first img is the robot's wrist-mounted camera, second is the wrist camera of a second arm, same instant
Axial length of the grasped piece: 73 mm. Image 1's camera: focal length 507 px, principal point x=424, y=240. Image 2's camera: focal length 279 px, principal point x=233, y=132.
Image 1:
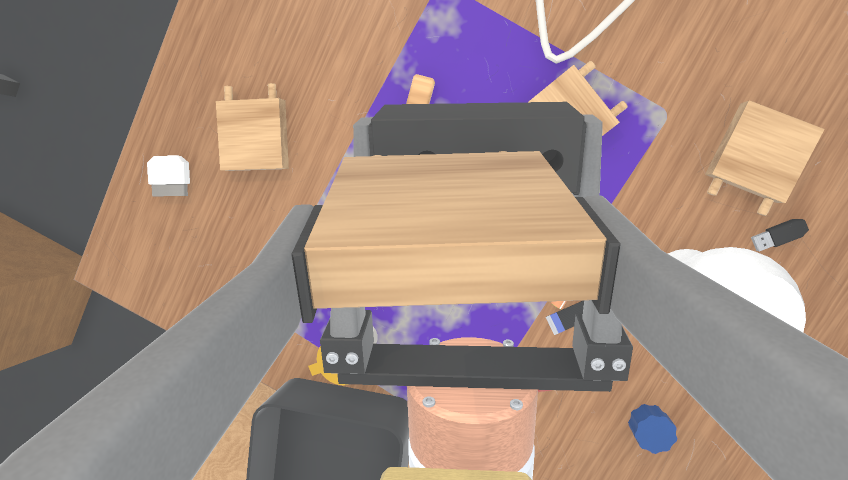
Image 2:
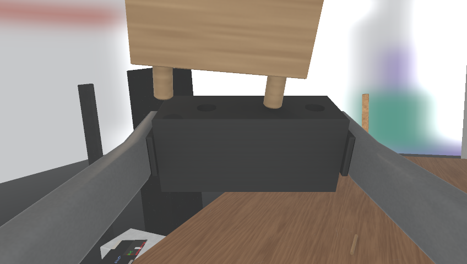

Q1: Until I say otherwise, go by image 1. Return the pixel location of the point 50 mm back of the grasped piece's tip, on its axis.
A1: x=448, y=226
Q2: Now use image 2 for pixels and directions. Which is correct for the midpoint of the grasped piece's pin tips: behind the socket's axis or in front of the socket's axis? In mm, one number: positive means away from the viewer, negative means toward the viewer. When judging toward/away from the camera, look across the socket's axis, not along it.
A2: 0
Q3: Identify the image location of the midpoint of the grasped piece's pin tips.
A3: x=218, y=101
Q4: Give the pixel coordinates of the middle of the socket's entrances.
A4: x=260, y=107
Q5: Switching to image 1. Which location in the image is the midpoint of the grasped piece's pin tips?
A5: x=440, y=162
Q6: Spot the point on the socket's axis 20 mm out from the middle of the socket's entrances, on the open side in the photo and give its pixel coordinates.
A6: x=491, y=179
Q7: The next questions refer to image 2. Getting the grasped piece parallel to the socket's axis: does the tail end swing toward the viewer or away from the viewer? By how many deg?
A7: away, 2°
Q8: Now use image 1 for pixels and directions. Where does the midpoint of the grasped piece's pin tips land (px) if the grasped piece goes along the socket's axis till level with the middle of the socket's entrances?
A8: x=440, y=160
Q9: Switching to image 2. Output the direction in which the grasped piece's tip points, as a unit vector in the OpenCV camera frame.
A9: [-0.09, 0.87, 0.48]
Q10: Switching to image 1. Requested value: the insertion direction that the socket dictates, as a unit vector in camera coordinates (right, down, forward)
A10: [0.07, -0.40, 0.91]
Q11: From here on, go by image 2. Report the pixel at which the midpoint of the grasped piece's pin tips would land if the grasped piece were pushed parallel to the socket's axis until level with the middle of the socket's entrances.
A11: x=218, y=107
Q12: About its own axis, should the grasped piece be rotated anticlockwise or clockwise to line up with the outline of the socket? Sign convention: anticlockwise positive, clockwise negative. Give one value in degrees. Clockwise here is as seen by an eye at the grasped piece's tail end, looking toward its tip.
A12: 0
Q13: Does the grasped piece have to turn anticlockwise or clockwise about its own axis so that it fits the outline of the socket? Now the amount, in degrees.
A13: 0°
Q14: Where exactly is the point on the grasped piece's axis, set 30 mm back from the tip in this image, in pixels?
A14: x=223, y=14
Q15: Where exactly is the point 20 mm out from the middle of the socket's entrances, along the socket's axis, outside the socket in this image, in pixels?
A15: x=263, y=53
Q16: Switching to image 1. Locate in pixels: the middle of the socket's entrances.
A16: x=488, y=161
